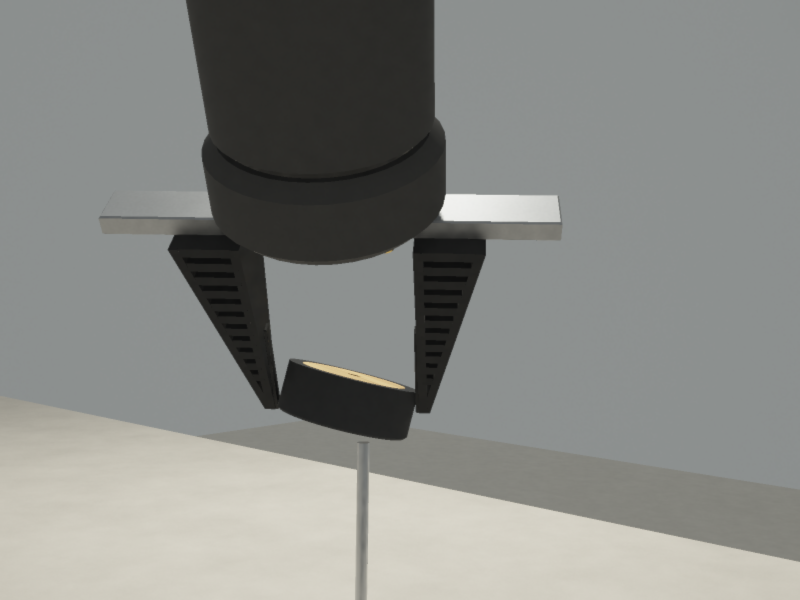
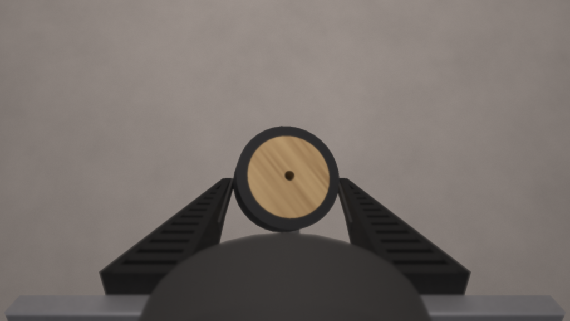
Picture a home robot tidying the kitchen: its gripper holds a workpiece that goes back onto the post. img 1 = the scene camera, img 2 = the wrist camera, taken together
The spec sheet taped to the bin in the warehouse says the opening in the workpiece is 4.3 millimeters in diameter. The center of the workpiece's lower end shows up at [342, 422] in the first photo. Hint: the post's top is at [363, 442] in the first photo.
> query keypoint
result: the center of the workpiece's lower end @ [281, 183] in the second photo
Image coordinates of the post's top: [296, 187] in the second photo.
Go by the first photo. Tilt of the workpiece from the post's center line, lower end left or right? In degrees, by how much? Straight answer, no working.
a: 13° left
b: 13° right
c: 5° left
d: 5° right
a

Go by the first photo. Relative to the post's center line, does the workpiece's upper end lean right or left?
Right

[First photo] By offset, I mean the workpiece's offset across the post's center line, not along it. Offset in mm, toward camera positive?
-1.8 mm

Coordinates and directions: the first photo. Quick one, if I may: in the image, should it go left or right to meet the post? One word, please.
right

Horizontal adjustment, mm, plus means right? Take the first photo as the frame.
7.2 mm

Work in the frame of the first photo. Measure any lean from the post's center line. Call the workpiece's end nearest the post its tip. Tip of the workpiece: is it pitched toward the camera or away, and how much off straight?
Toward, 2°

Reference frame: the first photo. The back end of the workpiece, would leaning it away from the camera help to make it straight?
No

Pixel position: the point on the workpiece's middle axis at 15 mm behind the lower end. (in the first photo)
[353, 379]

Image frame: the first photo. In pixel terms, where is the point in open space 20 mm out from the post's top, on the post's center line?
[364, 382]

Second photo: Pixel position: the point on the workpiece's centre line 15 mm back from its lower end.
[288, 176]

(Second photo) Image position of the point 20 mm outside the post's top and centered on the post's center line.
[298, 181]

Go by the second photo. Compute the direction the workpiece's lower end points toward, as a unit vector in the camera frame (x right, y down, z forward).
[-0.23, 0.27, 0.94]

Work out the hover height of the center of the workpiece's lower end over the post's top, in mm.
6.2 mm

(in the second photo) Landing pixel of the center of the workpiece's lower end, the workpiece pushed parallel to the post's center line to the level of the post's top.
[281, 185]

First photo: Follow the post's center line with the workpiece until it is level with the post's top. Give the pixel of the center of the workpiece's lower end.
[341, 441]

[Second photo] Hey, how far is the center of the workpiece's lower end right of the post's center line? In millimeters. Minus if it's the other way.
-7.4

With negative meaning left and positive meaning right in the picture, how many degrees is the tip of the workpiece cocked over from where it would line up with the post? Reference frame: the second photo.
-13°

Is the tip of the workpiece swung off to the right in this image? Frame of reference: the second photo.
No.
